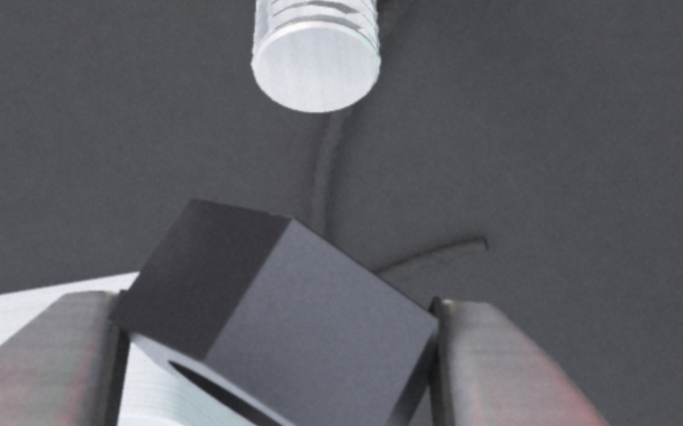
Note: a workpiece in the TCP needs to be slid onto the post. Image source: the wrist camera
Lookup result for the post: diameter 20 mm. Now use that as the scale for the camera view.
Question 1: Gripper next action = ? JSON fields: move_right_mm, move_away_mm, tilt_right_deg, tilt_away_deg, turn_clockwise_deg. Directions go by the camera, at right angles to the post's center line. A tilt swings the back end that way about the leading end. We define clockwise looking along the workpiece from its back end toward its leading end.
{"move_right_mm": 0.0, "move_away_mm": 0.0, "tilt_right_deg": 30, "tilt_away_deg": -12, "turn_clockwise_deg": 0}
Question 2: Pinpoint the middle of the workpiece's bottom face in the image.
(317, 283)
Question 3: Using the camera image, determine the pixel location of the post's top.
(316, 72)
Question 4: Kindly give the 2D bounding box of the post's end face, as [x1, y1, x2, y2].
[257, 27, 375, 112]
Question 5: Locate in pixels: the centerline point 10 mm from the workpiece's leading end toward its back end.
(275, 355)
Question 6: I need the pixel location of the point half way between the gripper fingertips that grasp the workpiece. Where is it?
(280, 306)
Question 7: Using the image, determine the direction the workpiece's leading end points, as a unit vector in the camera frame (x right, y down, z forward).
[0.50, -0.77, 0.39]
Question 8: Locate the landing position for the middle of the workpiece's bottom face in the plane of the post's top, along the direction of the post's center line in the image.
(316, 72)
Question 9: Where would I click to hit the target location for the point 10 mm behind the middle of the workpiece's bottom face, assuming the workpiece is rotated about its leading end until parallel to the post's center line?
(317, 361)
